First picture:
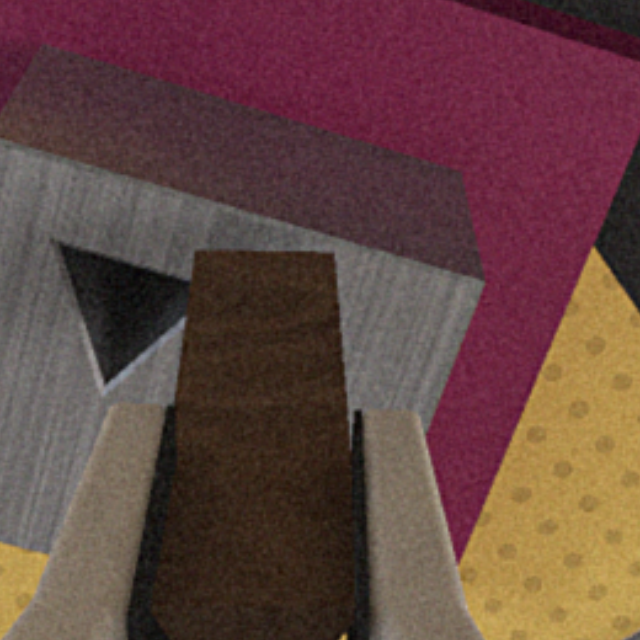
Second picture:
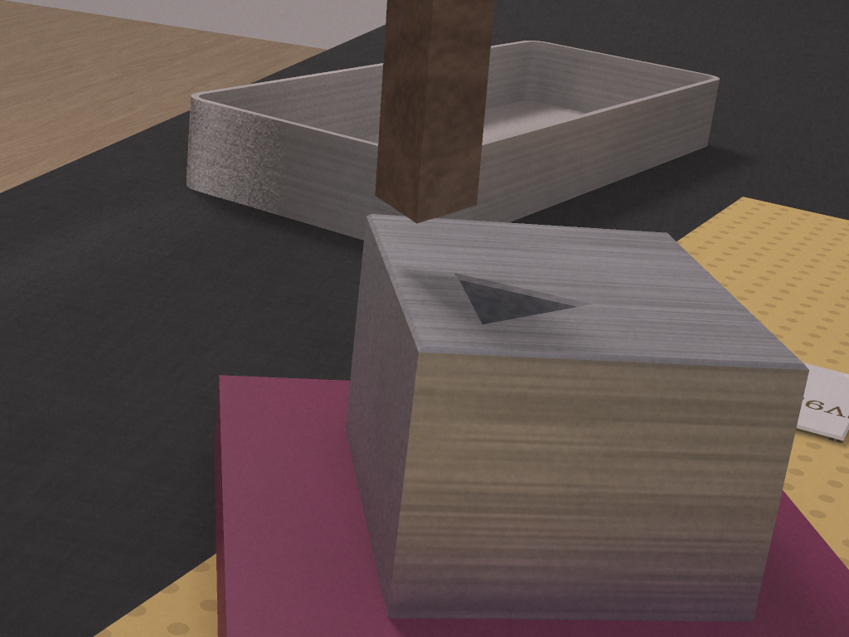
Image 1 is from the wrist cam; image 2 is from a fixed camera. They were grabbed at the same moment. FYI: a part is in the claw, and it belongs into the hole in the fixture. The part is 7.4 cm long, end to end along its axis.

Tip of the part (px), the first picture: (264, 288)
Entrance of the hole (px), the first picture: (126, 309)
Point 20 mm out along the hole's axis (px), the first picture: (106, 383)
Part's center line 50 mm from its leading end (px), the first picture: (259, 500)
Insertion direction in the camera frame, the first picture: [-0.01, -0.48, 0.88]
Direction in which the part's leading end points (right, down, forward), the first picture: [-0.03, -0.46, 0.89]
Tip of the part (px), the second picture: (422, 207)
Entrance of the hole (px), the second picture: (509, 299)
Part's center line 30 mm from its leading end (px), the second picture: (437, 7)
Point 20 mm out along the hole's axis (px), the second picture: (527, 166)
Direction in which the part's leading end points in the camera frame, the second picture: [-0.07, 0.94, 0.34]
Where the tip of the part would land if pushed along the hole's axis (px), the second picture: (416, 263)
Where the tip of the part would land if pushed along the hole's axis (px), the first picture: (267, 258)

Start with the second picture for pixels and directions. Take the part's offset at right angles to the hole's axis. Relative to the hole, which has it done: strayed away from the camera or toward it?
away

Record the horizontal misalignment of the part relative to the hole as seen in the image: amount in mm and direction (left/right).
14 mm left

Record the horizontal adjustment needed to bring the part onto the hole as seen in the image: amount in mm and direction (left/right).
14 mm right

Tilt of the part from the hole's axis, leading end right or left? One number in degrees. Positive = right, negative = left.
+2

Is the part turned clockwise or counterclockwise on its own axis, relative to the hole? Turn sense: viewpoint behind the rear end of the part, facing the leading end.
Counterclockwise

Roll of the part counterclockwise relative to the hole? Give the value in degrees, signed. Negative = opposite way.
+16

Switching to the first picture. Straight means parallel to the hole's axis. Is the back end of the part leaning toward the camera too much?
Yes

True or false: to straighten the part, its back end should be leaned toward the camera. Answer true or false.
false
